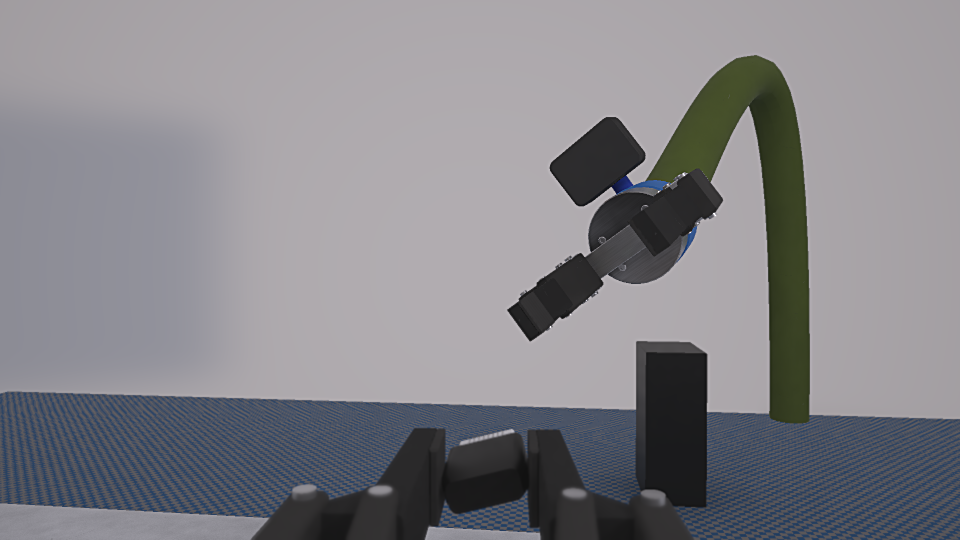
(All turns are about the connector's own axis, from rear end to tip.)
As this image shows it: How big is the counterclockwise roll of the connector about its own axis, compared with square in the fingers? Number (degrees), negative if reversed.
14
